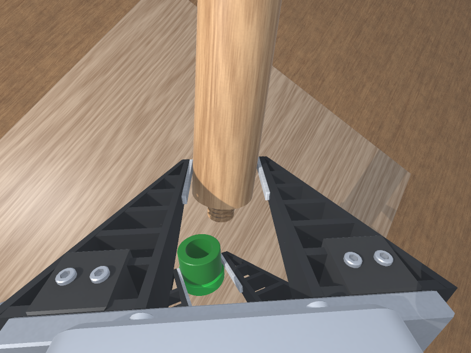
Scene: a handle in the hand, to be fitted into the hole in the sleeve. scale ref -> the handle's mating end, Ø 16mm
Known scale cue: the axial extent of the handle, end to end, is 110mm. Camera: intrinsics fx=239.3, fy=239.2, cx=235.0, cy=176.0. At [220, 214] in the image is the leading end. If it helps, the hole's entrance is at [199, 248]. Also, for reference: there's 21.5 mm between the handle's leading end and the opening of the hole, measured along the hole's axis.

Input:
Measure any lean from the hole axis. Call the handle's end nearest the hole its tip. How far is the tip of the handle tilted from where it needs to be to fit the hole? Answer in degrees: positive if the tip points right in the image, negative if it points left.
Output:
-6.7°
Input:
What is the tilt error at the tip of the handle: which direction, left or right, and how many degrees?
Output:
Left, 6.7°
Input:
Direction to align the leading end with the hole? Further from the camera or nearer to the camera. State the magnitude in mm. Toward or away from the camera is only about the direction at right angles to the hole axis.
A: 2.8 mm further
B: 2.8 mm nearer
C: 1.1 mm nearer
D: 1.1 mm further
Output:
B
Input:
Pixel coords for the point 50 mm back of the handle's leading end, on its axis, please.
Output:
[227, 132]
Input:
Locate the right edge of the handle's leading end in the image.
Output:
[232, 214]
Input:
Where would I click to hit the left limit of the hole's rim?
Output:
[185, 249]
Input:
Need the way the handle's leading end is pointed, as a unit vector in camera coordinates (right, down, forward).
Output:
[-0.10, 0.87, 0.47]
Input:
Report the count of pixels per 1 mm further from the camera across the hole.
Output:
1.2
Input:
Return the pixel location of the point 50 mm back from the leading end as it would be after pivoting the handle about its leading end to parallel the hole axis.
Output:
[215, 131]
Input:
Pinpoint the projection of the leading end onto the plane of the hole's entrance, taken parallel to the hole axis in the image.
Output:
[222, 242]
